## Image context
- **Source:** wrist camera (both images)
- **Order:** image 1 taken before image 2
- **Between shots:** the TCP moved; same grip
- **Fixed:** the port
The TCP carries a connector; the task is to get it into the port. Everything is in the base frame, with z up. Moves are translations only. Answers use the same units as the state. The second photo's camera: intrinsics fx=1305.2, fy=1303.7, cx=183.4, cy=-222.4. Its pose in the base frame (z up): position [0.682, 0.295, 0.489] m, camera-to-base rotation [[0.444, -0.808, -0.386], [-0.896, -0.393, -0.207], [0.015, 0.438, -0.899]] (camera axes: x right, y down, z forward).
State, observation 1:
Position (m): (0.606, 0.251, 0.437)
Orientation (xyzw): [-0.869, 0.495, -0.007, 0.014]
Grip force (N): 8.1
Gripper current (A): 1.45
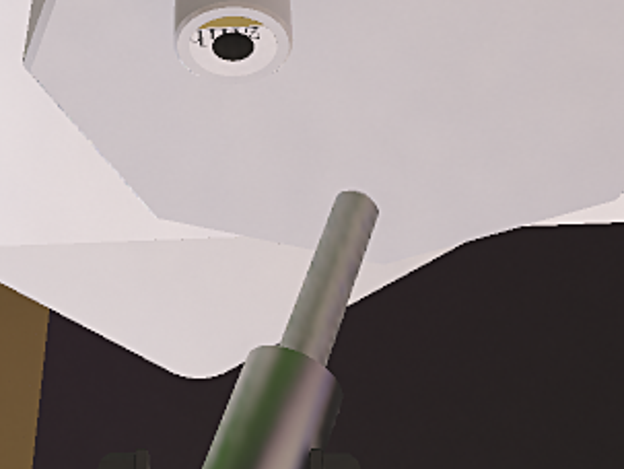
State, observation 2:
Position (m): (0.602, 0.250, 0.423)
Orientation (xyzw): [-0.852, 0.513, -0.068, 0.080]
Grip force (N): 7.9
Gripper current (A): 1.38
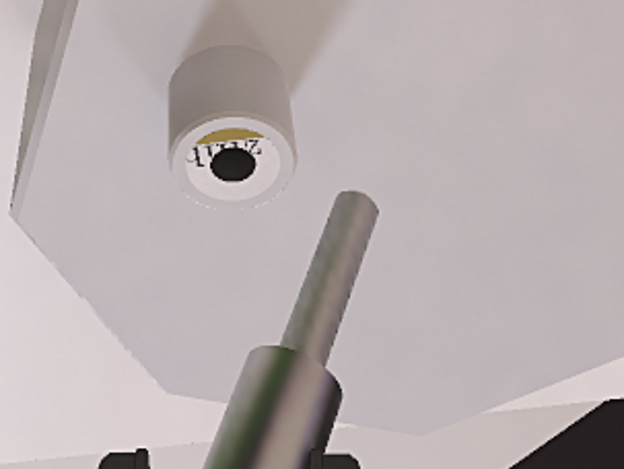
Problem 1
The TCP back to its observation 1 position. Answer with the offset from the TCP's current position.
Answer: (0.004, 0.001, 0.014)
